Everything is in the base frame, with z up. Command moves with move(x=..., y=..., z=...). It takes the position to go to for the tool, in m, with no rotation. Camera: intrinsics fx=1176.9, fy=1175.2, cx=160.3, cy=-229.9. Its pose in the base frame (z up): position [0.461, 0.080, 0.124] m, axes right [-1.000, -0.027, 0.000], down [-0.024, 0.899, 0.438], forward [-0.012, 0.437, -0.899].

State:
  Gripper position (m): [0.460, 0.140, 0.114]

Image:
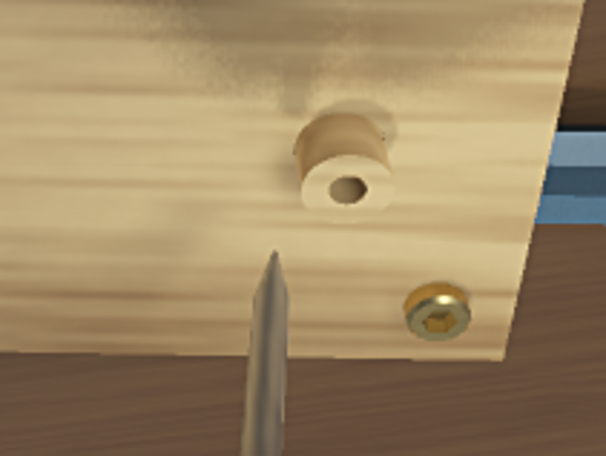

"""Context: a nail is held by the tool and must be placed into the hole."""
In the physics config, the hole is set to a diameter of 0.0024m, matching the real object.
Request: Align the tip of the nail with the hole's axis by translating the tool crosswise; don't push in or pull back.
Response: move(x=0.455, y=0.140, z=0.114)
